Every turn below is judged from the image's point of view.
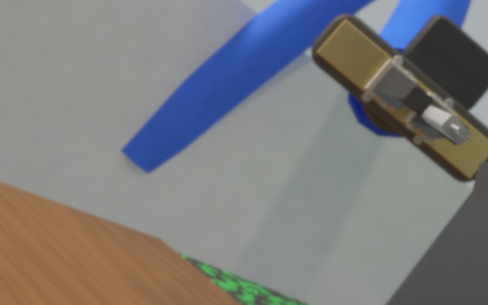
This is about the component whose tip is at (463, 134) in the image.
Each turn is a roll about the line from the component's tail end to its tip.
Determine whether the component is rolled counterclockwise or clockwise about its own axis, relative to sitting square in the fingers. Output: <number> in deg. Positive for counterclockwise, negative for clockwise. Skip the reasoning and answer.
-5.3
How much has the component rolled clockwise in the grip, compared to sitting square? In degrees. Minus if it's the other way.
+5.3
